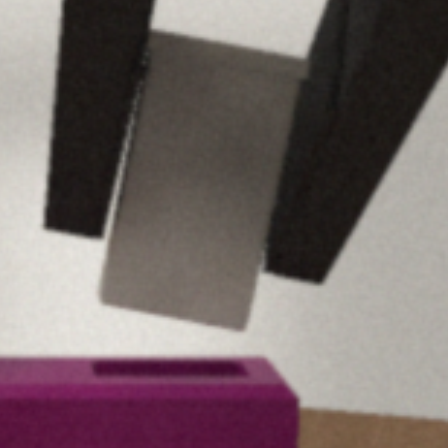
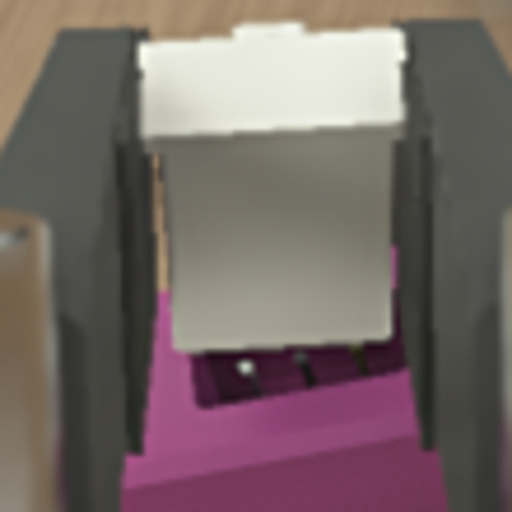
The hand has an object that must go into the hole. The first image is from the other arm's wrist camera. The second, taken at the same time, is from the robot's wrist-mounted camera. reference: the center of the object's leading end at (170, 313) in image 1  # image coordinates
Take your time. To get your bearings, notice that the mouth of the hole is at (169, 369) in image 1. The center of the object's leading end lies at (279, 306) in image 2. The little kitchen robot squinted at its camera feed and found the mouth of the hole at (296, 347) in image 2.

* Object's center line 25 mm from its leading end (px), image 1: (220, 77)
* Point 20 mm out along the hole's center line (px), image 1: (173, 180)
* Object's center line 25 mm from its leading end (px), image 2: (274, 112)
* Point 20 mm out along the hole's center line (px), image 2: (239, 214)
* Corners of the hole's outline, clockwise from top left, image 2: (186, 323), (396, 282), (410, 371), (194, 412)
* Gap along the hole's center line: 6 mm
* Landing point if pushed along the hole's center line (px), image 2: (295, 344)
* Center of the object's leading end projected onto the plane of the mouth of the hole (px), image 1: (168, 368)
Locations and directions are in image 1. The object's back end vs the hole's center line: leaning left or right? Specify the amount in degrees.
Right, 11°
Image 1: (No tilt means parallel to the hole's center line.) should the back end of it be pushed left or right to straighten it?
left
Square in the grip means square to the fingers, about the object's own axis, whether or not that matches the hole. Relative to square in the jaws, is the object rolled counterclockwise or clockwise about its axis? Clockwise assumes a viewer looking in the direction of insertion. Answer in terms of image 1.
Counterclockwise
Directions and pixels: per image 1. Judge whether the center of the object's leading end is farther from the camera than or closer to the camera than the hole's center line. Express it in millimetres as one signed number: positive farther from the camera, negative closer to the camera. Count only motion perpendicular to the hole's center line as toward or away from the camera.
0
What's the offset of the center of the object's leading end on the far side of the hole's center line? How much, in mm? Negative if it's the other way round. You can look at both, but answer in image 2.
0
